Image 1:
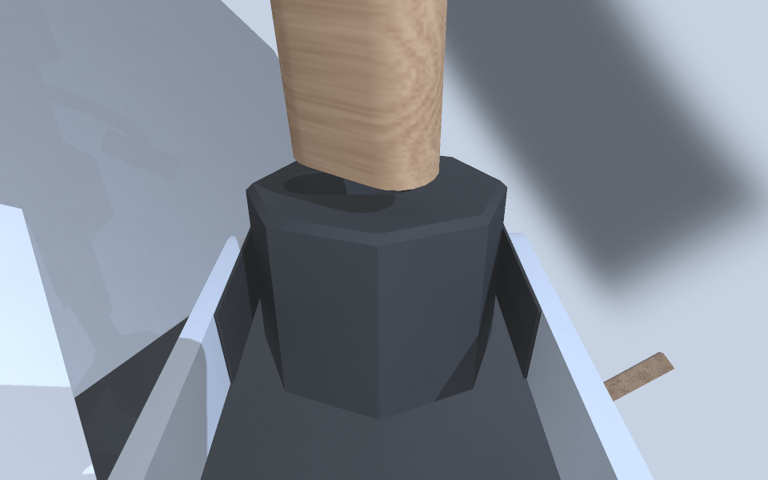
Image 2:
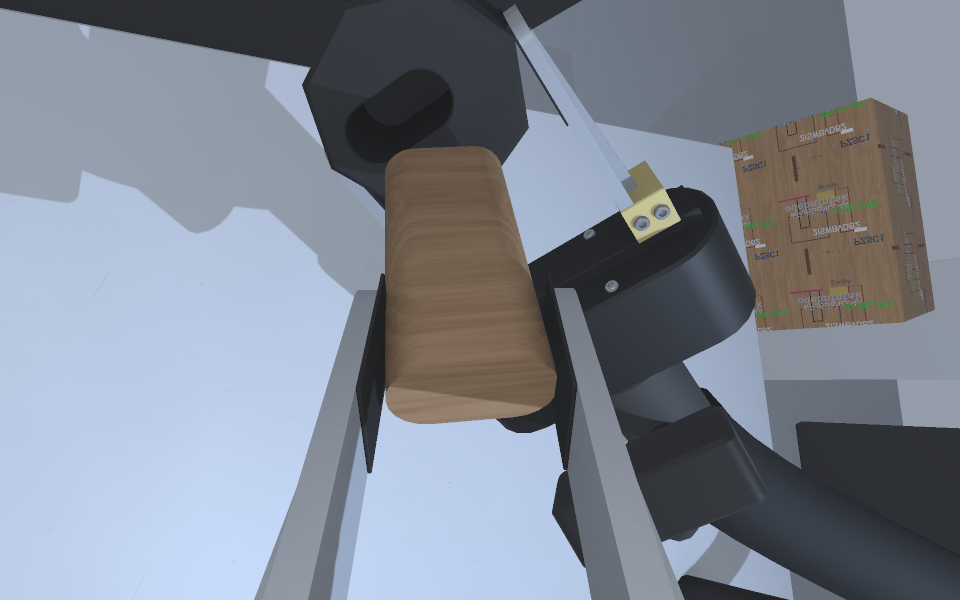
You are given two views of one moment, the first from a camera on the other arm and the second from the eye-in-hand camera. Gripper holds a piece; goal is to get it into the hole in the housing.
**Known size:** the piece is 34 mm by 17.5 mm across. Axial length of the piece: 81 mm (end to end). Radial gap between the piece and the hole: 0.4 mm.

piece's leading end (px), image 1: [363, 159]
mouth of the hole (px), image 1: [351, 181]
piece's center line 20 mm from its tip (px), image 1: [358, 63]
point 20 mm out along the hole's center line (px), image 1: [348, 101]
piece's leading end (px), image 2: [443, 174]
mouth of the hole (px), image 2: [398, 118]
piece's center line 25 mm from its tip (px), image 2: [450, 224]
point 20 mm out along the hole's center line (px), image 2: [391, 140]
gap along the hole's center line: 11.1 mm
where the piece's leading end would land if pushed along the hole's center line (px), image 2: [444, 161]
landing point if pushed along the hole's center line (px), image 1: [364, 207]
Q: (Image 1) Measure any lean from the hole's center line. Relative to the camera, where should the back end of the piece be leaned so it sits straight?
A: Away from the camera
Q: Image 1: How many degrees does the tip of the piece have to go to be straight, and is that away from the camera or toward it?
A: 11°, toward the camera
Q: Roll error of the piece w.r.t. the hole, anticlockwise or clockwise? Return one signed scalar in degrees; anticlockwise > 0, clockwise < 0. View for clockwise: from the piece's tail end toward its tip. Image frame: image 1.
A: -34
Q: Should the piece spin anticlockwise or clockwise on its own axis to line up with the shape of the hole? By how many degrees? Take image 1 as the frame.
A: 34 deg anticlockwise
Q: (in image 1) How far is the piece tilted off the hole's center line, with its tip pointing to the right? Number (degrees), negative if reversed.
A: 2
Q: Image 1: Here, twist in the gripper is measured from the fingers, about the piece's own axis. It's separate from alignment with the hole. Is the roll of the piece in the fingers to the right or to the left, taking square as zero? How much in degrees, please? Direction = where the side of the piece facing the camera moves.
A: 0 deg
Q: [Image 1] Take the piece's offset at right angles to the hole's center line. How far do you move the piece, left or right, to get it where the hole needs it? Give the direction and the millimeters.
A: 2.9 mm left
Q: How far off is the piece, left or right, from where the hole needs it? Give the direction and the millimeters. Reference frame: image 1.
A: 2.9 mm right
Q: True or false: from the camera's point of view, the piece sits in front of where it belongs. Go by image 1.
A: True
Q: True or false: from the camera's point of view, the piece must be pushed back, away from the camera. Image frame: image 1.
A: True
